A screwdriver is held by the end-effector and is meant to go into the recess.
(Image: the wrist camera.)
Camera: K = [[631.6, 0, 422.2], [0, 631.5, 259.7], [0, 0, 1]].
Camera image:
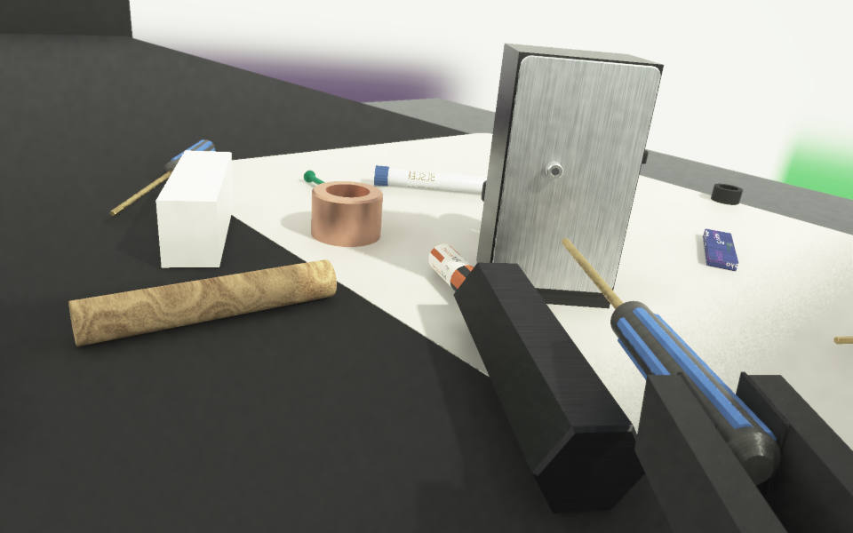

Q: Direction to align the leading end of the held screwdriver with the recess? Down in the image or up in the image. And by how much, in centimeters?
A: Up, 2.89 cm
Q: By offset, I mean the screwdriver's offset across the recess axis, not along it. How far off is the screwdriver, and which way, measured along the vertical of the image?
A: 28.9 mm toward the bottom
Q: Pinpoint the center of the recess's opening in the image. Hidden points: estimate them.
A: (555, 172)
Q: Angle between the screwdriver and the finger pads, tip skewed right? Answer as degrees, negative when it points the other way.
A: -0.3
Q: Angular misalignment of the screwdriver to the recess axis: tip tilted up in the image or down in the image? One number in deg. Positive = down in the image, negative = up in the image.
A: 5.6
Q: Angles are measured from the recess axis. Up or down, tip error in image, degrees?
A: Down 5.6°
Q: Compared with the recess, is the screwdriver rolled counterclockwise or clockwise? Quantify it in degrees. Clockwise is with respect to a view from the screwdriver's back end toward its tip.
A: Hard to tell from this view: probably between 3.0 degrees clockwise and 28.0 degrees counterclockwise. I'd look again from closer, or from another side.
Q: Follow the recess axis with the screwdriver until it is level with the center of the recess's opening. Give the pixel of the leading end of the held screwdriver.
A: (562, 236)
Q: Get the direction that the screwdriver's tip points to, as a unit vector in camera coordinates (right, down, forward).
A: [-0.01, -0.30, 0.95]
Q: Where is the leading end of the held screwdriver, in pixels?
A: (565, 241)
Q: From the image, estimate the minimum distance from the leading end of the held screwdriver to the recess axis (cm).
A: 2.94 cm
